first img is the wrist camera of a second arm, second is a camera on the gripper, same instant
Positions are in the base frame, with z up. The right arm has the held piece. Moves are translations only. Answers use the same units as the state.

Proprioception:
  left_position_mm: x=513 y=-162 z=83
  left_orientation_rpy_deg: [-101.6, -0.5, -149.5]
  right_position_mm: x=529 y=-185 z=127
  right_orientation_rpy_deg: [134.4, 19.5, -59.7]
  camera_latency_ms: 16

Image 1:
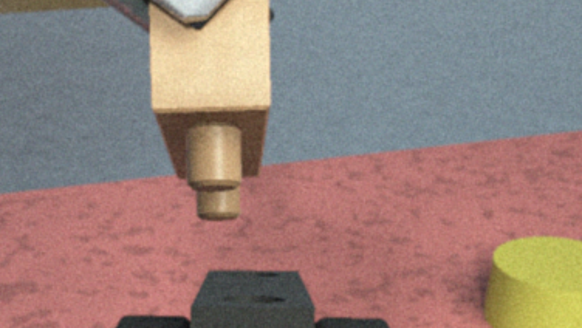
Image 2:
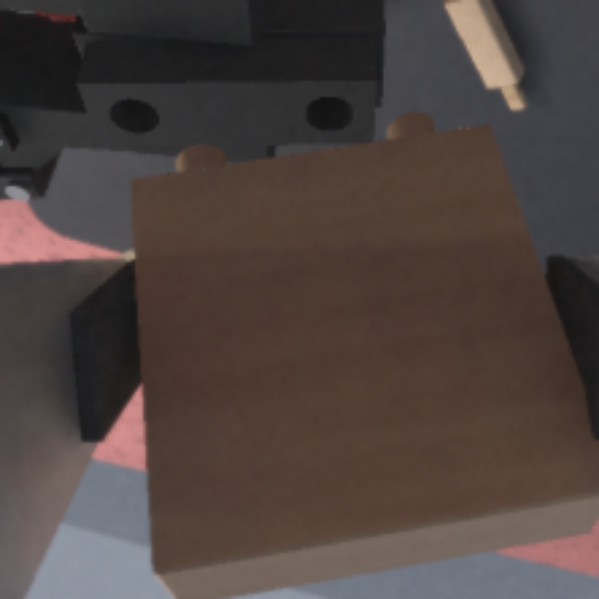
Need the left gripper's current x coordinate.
513 mm
